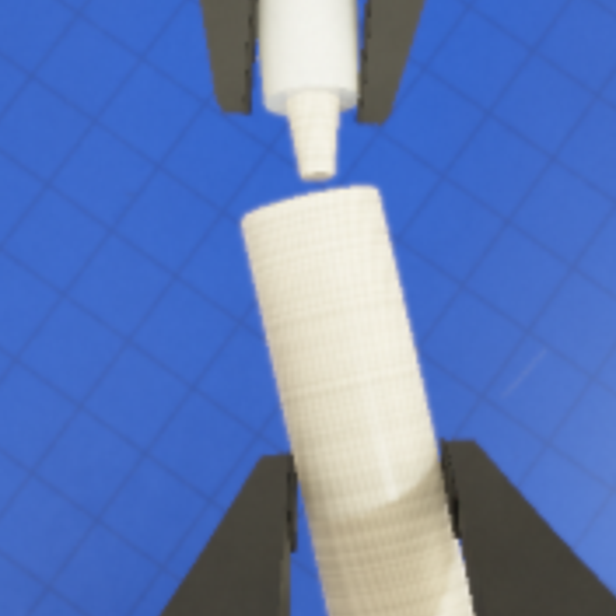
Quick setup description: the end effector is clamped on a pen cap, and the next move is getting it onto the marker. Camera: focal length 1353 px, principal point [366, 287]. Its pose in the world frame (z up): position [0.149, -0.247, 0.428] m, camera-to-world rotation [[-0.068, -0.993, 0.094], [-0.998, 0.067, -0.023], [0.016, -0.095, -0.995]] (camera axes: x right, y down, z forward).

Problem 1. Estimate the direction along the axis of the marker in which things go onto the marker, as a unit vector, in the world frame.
[1.00, 0.00, -0.10]
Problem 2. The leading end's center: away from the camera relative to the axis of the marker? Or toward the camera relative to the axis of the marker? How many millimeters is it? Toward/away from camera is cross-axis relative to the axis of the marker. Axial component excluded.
0.0 mm
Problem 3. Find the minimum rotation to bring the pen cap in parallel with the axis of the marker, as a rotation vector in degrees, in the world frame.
[-1, 7, -9]
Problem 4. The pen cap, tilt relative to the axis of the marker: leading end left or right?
left
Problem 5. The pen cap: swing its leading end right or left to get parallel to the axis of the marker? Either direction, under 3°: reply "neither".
right
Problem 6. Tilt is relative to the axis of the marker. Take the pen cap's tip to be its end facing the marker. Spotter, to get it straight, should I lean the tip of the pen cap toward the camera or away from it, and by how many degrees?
Away from the camera, 7°
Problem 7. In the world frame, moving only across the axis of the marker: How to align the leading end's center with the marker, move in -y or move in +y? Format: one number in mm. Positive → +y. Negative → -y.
-1.2
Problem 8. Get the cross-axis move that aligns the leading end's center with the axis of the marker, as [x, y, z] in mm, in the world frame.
[0.0, -1.2, 0.0]
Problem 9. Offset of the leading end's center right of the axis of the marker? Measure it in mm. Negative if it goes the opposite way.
-1.2
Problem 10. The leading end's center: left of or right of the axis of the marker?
left
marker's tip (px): [317, 176]
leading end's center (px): [309, 205]
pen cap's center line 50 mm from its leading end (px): [399, 603]
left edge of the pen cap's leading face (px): [240, 220]
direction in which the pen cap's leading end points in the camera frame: [-0.22, -0.97, 0.07]
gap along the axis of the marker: 3.6 mm
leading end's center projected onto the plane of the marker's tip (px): [307, 177]
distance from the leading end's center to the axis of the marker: 1.2 mm
